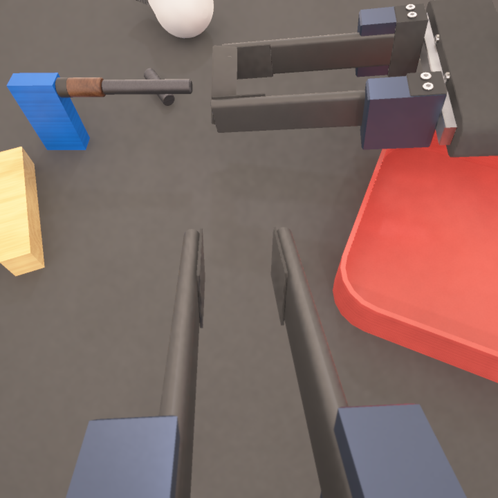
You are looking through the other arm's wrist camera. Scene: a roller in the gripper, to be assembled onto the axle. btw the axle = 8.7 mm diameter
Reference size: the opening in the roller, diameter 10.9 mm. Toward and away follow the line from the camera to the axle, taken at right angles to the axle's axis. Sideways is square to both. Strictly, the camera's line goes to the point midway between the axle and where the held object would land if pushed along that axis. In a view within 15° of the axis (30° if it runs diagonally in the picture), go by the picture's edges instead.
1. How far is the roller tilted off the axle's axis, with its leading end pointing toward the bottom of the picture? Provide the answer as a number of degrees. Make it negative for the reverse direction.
-3.9

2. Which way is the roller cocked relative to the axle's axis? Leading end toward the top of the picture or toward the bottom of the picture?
up

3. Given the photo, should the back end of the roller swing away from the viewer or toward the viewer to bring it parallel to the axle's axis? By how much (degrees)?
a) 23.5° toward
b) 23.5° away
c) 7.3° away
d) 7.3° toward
d

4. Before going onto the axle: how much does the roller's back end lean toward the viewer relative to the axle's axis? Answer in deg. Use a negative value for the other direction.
-7.3

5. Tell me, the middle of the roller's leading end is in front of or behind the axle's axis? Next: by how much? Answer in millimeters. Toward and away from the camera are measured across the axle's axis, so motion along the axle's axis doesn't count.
Can't tell exactly from this view: somewhere between 8.0 mm in front and 7.0 mm behind. A closer look or another angle would help.

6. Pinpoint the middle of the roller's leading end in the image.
[211, 86]

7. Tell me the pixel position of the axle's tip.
[191, 86]

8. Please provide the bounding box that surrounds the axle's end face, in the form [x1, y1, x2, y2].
[190, 80, 192, 92]

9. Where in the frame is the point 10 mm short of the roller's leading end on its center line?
[228, 87]

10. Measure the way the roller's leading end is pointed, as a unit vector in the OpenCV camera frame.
[-1.00, -0.03, -0.09]

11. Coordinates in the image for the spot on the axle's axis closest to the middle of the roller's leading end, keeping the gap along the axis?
[213, 86]

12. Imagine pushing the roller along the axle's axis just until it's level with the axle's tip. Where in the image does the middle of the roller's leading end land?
[189, 86]
